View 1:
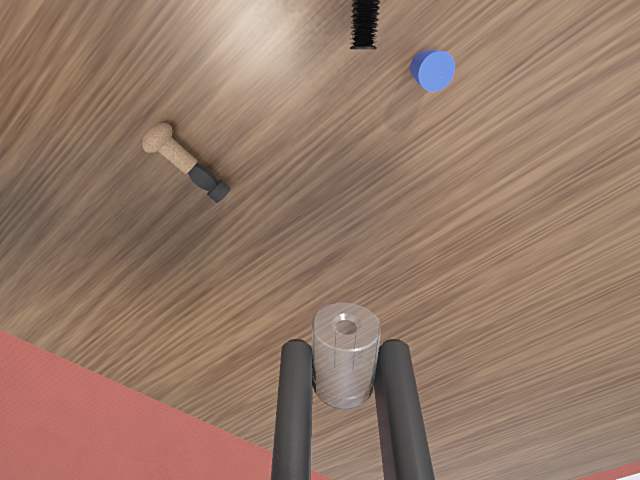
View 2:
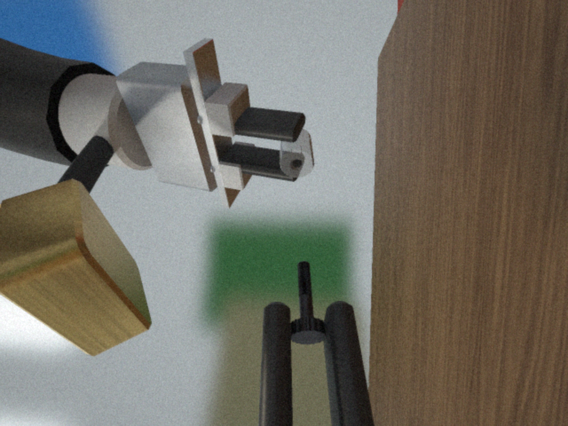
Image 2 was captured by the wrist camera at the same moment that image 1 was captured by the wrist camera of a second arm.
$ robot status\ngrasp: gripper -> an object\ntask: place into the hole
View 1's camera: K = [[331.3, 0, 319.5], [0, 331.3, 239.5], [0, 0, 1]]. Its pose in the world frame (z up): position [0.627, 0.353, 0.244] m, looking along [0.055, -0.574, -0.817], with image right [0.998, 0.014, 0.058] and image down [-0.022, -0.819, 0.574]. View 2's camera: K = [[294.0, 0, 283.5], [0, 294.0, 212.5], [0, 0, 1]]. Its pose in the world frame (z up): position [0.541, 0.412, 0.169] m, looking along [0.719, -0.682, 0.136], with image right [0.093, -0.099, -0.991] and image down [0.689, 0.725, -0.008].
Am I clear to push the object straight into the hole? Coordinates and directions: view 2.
Yes. It's lined up and straight, so guide it straight in.
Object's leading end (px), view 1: (363, 49)
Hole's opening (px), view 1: (346, 323)
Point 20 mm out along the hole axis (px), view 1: (350, 261)
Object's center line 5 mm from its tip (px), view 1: (365, 15)
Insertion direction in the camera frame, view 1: [-0.01, 0.88, 0.48]
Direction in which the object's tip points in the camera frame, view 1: [-0.01, 0.88, 0.48]
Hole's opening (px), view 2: (297, 164)
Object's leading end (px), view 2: (303, 264)
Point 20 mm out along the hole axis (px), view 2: (298, 189)
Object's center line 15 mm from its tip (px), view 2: (305, 299)
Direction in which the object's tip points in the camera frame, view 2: [-0.01, -0.72, 0.69]
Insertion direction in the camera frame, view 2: [-0.01, -0.72, 0.69]
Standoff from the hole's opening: 0.0644 m
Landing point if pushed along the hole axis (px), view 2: (297, 164)
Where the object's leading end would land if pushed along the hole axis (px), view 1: (346, 323)
